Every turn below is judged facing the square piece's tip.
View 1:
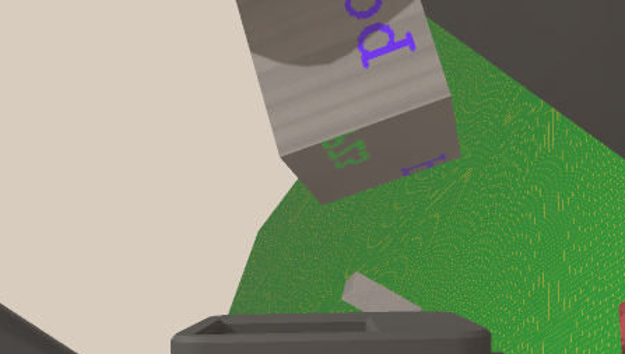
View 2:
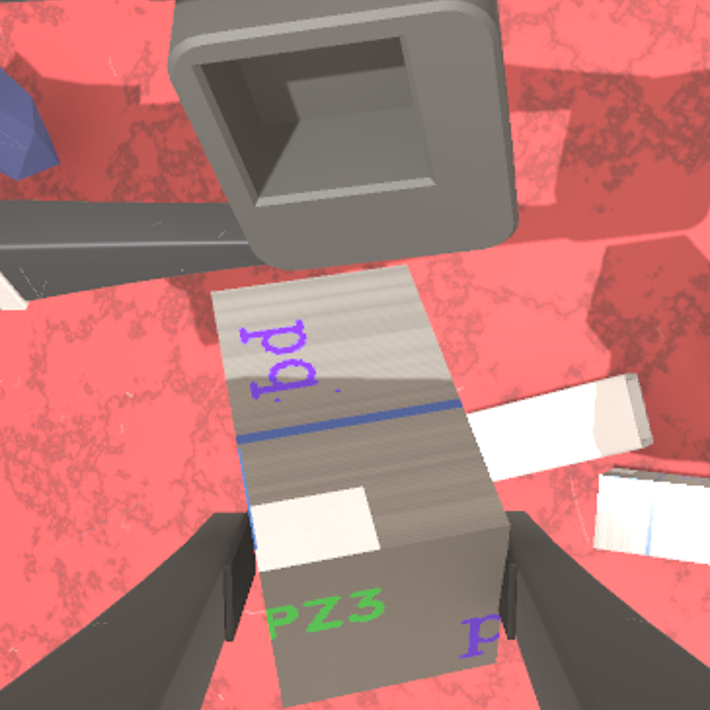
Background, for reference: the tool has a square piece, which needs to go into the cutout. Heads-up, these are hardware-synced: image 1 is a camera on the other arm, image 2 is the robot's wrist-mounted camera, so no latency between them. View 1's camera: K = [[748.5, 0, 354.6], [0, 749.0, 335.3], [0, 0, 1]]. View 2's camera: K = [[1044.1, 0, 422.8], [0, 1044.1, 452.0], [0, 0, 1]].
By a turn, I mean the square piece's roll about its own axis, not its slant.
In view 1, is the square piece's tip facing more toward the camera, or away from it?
Toward

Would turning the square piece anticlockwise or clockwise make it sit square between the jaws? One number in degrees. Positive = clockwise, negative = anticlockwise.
-2
